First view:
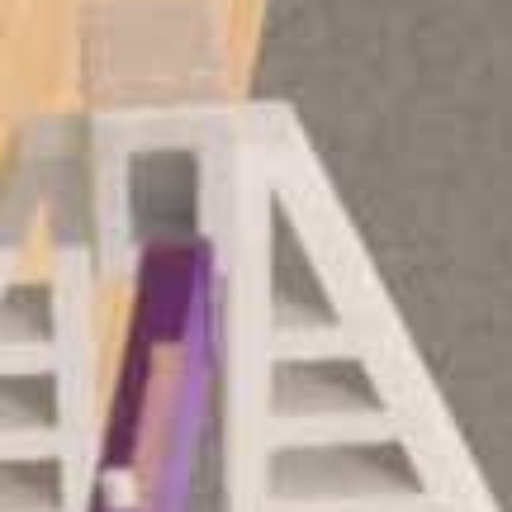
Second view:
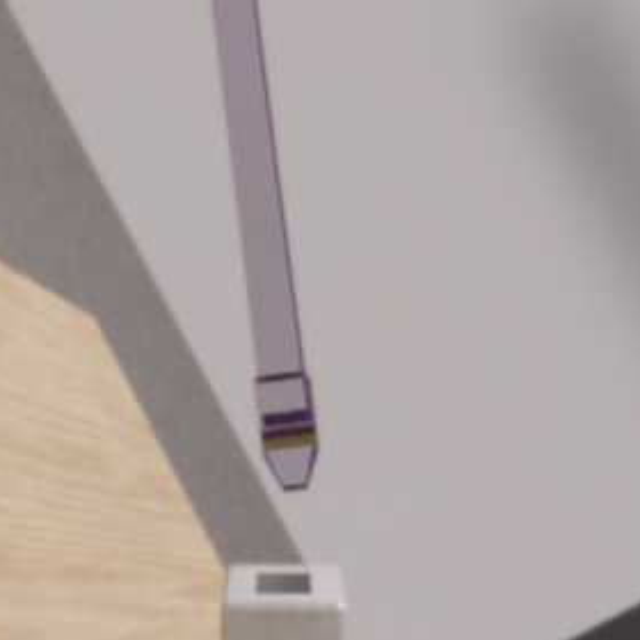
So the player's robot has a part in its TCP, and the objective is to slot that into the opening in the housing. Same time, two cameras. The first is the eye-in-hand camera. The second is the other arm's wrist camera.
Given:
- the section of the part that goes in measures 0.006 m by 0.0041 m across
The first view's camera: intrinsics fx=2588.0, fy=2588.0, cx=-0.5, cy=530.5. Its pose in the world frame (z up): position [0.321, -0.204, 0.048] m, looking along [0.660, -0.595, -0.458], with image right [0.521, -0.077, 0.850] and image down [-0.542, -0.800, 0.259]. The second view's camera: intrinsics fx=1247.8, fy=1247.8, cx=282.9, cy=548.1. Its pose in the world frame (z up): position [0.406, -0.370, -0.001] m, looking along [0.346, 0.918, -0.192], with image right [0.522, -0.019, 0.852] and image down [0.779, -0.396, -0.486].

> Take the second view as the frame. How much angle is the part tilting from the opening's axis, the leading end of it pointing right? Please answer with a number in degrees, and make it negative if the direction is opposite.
+7
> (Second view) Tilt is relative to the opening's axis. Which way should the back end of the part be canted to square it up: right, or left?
It should be canted right.
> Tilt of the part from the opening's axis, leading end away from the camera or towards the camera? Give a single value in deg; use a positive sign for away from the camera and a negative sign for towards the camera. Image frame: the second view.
-1
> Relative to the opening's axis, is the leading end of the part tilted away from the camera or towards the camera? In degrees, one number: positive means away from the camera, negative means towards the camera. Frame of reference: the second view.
-1
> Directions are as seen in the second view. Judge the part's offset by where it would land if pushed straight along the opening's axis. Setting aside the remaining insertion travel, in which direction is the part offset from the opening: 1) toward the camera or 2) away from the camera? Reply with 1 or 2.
1
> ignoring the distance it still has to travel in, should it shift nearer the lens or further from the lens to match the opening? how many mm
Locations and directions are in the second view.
further from the lens, 1 mm
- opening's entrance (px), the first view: (163, 197)
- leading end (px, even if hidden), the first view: (185, 268)
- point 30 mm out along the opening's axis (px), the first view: (191, 406)
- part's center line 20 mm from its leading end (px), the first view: (157, 406)
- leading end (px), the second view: (294, 487)
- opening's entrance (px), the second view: (283, 583)
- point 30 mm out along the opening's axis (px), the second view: (283, 177)
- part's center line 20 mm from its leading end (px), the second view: (259, 211)
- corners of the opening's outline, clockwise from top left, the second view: (256, 572), (310, 572), (312, 594), (254, 594)
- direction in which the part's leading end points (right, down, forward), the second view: [0.13, 0.97, 0.23]
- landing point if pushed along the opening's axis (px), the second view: (294, 588)
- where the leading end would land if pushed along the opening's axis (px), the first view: (178, 220)
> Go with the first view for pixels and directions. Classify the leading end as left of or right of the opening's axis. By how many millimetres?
1 mm right
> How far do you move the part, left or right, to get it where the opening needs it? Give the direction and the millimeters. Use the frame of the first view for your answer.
1 mm left
